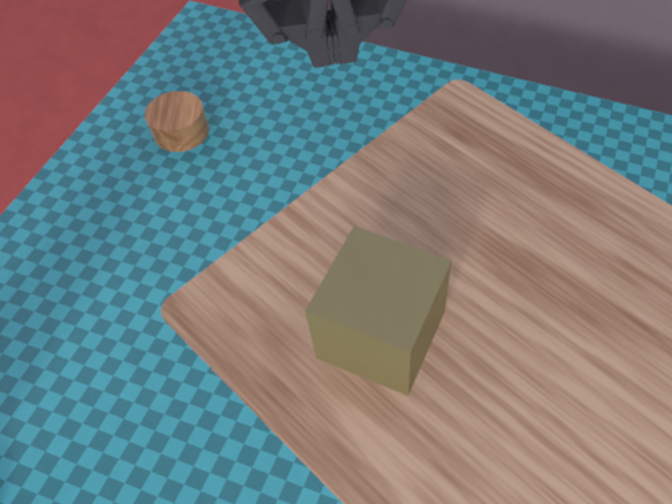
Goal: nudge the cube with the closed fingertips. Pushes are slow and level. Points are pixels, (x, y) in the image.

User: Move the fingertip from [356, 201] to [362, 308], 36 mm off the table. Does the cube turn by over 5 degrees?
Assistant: Yes

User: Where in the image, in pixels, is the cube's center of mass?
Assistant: [381, 311]

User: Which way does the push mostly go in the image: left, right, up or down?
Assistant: down
